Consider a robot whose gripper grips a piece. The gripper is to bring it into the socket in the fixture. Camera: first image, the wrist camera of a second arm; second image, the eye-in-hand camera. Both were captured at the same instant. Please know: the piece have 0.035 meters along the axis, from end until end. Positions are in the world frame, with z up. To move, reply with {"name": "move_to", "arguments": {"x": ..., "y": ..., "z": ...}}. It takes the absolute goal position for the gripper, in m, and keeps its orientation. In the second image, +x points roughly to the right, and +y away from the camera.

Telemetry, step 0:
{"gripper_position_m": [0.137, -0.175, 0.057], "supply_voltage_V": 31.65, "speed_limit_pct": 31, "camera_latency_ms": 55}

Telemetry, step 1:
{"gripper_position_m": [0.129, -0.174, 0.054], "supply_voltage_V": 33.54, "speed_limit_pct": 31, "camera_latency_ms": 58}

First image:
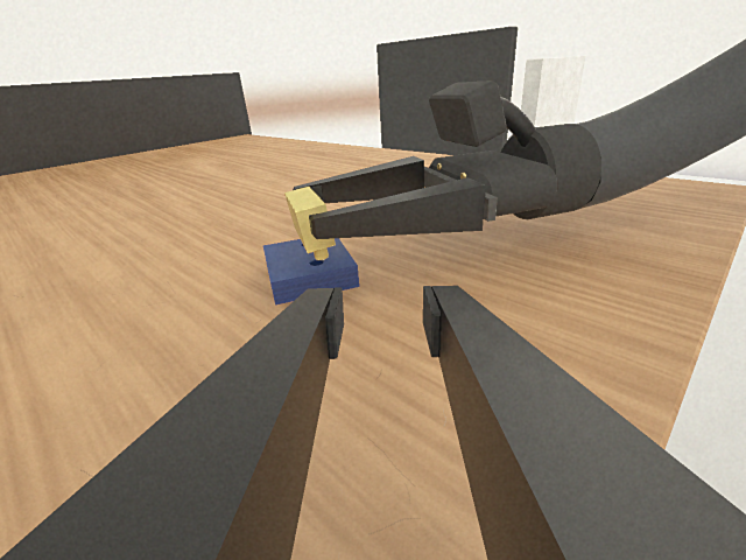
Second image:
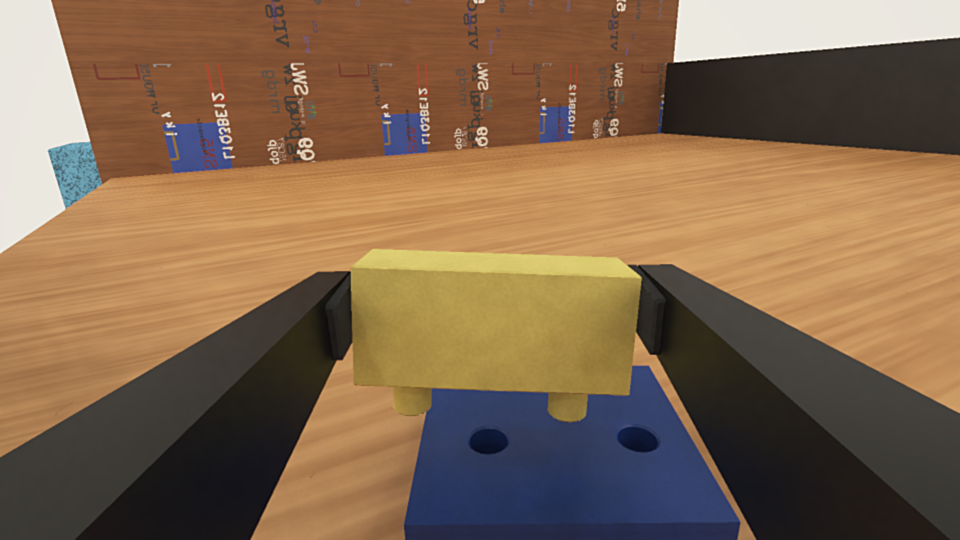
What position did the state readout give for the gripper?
[0.129, -0.174, 0.054]
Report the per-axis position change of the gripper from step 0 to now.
[-0.008, 0.001, -0.003]
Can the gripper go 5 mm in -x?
{"name": "move_to", "arguments": {"x": 0.124, "y": -0.174, "z": 0.054}}
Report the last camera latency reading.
58 ms
